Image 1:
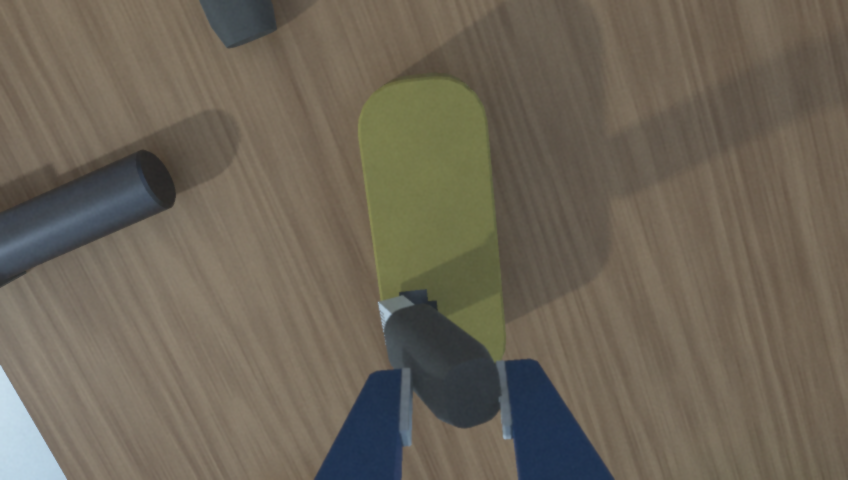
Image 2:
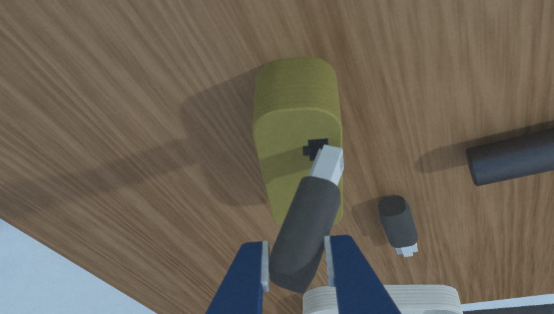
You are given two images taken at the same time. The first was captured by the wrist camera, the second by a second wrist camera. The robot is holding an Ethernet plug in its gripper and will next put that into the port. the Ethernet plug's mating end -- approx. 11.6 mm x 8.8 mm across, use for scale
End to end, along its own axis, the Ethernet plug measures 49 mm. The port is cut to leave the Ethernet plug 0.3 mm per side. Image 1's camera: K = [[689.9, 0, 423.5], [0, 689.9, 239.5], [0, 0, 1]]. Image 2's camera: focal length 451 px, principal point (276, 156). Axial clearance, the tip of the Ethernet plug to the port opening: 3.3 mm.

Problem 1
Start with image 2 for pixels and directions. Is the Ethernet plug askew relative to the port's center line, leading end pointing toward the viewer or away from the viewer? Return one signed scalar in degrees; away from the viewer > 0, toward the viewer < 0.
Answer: -2
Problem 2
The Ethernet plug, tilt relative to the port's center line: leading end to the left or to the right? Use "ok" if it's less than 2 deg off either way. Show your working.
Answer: Leading end at (334, 156)
30 mm back along its center line: (307, 227)
If it were straight, that would be at (341, 230)
The difference has a component of 34.0 px to the left
At about 3.14 px/mm, that's 34.0 / 3.14 = 10.8 mm
Its rear end leans asin(10.8 / 30) = 21° that way, so its leading end points to the right
=> right
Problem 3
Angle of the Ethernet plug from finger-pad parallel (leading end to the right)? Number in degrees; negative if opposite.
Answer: 23
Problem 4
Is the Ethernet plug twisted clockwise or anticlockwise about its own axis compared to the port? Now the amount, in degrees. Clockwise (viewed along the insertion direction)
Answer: anticlockwise, 2 deg
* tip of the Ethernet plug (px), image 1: (393, 319)
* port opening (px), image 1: (415, 312)
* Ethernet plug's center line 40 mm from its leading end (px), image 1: (454, 376)
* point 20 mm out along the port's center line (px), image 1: (413, 344)
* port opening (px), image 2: (318, 149)
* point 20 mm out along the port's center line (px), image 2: (321, 195)
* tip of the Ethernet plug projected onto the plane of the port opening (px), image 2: (333, 148)
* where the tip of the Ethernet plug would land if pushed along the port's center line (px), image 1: (394, 314)
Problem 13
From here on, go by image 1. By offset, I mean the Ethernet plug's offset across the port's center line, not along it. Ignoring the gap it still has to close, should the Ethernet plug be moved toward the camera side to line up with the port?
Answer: Yes
